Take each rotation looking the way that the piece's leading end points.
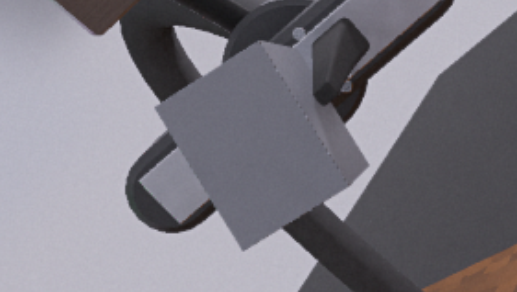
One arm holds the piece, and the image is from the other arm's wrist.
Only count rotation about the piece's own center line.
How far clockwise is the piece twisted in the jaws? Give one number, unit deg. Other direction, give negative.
-9
